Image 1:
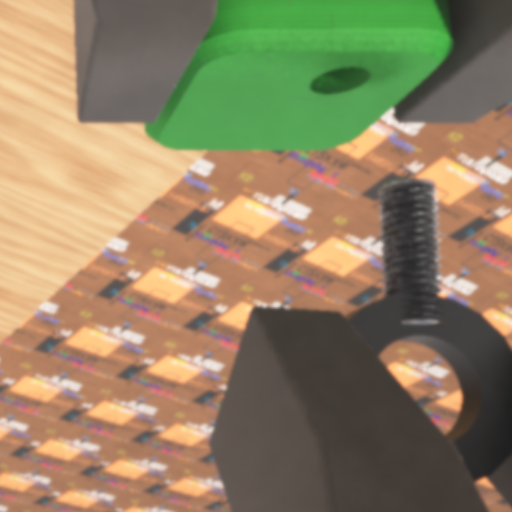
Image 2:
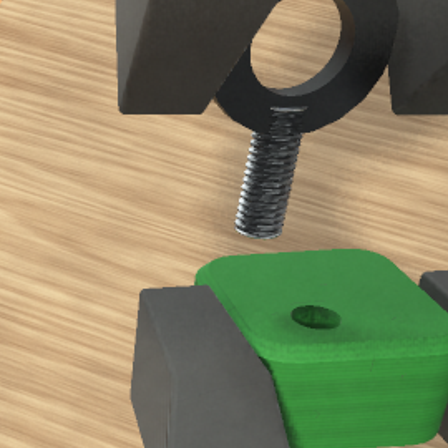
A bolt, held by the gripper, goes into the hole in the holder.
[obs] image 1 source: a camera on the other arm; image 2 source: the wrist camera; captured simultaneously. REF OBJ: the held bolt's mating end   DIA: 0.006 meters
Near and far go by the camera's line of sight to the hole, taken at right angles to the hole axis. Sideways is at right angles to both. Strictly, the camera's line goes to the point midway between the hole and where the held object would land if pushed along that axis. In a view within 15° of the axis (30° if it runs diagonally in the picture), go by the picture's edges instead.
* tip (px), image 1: x=407, y=186
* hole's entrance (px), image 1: x=339, y=81
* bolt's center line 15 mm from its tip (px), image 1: x=412, y=313
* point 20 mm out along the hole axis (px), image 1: x=358, y=247
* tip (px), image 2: x=257, y=231
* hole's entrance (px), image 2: x=316, y=317
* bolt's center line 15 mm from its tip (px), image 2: x=280, y=116
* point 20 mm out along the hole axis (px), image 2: x=347, y=174
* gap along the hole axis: 11.4 mm
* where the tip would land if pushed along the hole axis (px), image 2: x=244, y=307
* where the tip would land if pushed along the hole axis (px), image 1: x=395, y=96
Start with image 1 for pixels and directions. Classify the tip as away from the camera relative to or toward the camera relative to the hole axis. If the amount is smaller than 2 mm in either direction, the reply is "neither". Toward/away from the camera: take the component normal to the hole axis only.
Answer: away
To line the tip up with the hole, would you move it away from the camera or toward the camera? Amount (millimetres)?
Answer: 7.1 mm toward
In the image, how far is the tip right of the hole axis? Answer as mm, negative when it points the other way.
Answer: 5.5
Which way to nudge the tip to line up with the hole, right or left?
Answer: left
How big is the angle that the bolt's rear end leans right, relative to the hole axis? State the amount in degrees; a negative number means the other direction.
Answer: -4
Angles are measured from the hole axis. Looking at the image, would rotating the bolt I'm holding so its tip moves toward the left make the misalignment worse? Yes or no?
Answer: No
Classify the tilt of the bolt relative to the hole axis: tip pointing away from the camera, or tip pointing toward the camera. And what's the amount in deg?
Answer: 1° toward
